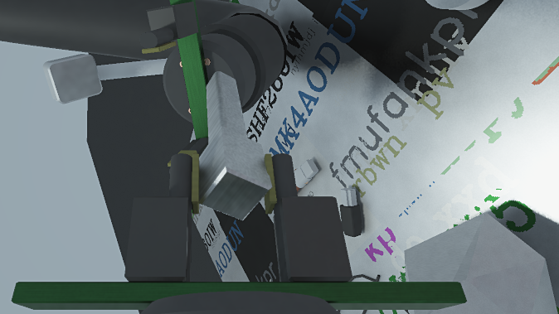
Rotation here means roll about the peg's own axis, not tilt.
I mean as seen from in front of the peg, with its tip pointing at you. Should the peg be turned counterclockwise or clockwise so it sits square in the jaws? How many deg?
clockwise, 29°
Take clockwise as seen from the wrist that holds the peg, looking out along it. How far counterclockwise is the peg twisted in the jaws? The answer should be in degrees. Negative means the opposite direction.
-29
